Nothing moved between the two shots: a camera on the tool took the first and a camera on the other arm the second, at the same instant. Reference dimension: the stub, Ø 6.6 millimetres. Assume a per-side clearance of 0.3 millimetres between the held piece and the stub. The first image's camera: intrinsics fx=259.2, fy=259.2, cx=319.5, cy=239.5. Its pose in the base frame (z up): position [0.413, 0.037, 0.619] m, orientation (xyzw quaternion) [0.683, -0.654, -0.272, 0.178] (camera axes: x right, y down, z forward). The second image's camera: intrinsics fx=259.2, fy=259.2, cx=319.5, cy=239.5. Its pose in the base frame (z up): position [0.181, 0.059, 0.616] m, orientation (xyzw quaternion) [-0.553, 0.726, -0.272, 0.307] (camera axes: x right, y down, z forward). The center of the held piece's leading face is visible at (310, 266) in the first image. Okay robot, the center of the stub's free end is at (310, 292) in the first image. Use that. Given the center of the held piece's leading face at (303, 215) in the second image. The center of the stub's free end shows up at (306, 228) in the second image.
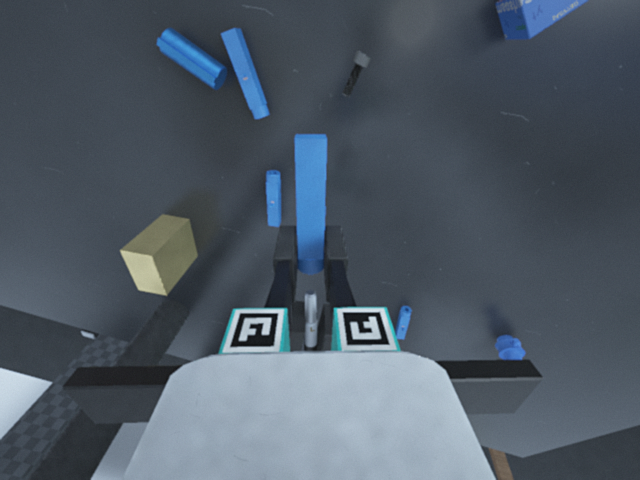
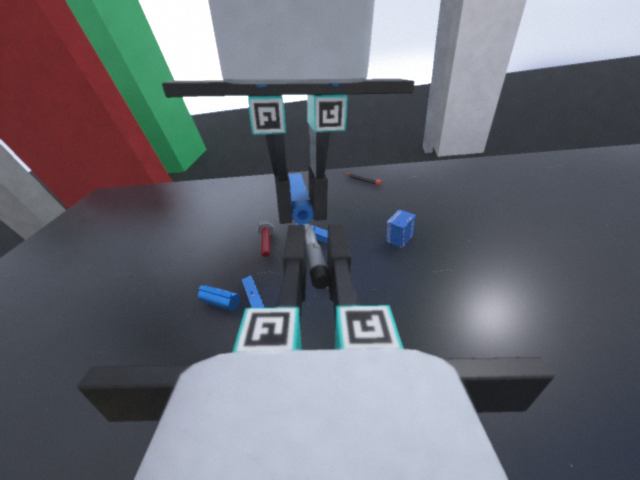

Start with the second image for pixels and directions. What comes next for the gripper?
It's lined up and straight, so guide it straight on.
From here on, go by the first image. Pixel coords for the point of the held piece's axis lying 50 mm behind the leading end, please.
(310, 173)
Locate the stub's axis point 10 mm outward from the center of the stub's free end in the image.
(310, 278)
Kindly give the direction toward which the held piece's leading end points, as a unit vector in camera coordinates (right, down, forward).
[-0.02, 0.87, 0.49]
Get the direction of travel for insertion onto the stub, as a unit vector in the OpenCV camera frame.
[-0.02, 0.87, 0.49]
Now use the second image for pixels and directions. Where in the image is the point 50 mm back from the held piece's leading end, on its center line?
(295, 187)
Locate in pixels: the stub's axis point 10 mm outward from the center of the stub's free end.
(304, 220)
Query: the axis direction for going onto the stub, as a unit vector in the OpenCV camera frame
[0.18, 0.52, -0.83]
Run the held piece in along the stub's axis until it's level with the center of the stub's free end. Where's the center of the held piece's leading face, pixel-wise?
(306, 228)
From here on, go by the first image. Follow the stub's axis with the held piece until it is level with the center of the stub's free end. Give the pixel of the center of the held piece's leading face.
(310, 292)
